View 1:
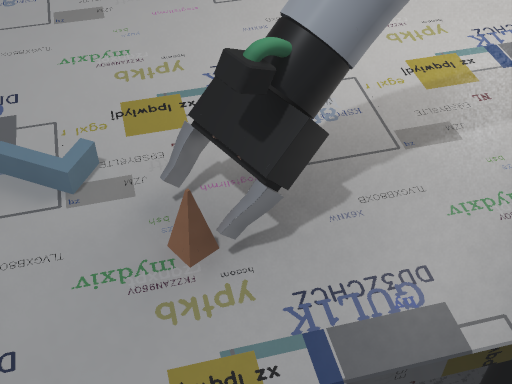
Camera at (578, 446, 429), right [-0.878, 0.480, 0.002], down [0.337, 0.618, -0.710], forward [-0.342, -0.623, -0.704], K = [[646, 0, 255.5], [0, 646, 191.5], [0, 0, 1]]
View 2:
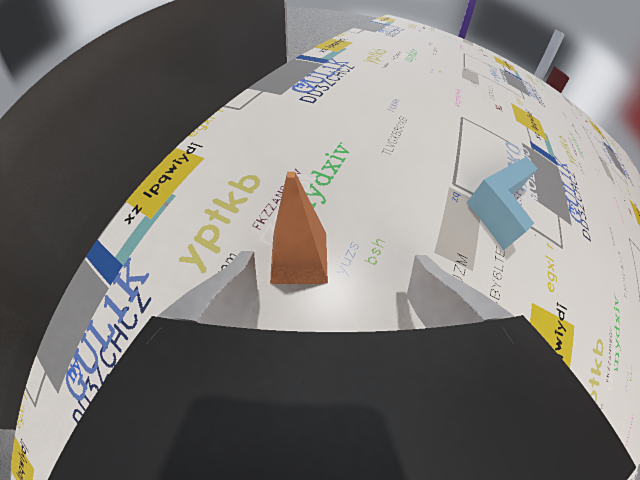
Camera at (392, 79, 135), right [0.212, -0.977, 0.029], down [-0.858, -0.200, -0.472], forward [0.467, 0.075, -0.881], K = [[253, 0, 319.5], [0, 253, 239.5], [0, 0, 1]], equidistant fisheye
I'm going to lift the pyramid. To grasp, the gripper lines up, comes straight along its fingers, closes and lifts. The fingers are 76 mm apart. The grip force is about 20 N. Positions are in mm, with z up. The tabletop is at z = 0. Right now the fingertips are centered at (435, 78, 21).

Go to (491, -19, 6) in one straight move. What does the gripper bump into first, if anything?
The pyramid
